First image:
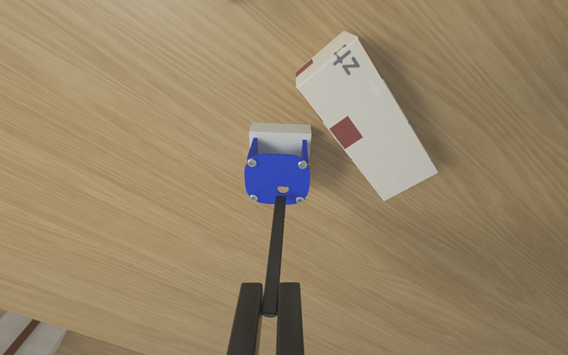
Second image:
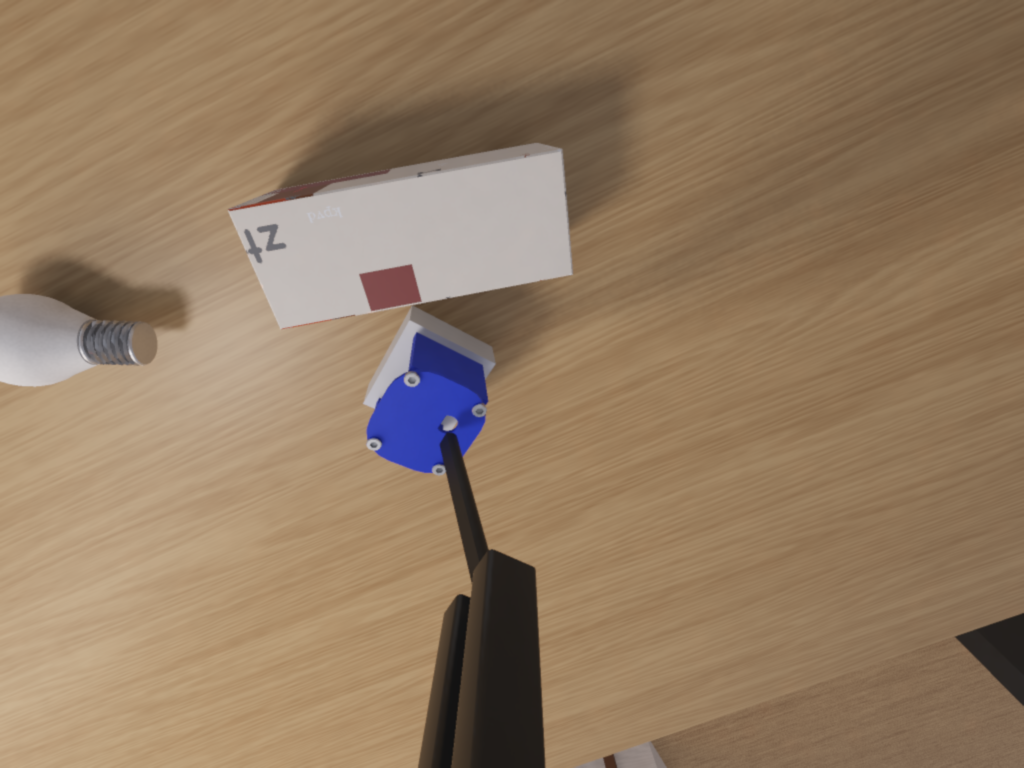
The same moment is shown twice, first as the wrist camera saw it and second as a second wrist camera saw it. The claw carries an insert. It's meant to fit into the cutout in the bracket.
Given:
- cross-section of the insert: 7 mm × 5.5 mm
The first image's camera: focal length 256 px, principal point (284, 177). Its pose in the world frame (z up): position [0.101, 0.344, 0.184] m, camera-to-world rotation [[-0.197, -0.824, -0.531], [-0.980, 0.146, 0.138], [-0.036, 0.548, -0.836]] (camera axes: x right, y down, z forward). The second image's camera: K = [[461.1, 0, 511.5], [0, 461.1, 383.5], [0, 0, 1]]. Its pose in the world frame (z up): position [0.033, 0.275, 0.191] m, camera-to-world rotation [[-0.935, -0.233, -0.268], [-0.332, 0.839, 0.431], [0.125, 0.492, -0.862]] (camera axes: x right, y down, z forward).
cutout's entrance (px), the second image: (447, 424)
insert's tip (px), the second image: (447, 439)
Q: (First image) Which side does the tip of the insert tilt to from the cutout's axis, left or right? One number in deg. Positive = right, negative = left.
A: +1.1
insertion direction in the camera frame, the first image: [0.04, -0.55, 0.84]
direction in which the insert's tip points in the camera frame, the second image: [-0.28, -0.59, 0.76]
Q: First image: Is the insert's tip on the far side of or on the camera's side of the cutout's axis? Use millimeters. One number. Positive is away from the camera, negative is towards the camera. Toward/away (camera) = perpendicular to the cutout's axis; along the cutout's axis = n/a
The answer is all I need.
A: +0.6
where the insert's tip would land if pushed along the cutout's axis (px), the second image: (447, 427)
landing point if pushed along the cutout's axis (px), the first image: (281, 190)
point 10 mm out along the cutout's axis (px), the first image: (282, 199)
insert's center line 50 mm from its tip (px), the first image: (273, 274)
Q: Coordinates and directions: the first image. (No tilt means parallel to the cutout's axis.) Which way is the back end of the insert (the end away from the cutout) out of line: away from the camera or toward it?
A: Away from the camera
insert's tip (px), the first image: (280, 197)
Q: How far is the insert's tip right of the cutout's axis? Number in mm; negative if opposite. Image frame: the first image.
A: -1.1
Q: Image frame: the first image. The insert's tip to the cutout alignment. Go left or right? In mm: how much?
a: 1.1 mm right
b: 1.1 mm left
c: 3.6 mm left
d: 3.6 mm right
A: a
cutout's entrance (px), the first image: (283, 189)
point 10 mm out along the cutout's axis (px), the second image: (447, 440)
